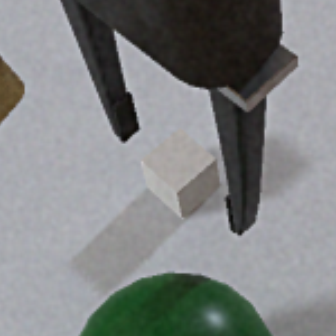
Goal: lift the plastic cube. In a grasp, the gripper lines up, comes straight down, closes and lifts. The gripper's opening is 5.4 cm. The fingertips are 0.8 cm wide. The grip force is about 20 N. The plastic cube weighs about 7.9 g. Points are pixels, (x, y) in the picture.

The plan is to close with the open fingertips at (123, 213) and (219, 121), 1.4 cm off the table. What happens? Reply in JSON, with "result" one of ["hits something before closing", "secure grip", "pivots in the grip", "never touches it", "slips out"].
{"result": "secure grip"}
